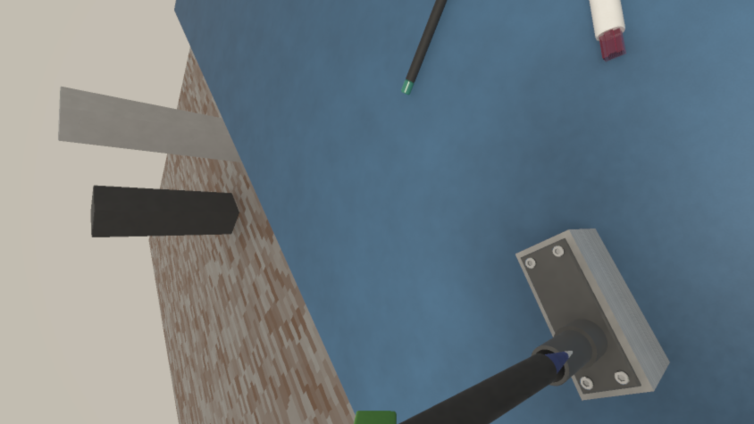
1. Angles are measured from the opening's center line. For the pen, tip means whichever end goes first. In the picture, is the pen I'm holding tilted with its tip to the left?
No
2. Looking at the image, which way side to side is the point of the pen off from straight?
Right
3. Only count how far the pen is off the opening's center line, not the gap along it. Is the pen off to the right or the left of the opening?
It's off to the right.
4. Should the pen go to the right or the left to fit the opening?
It should go to the left.
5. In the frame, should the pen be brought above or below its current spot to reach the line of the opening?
Below
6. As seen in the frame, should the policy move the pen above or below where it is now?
Below
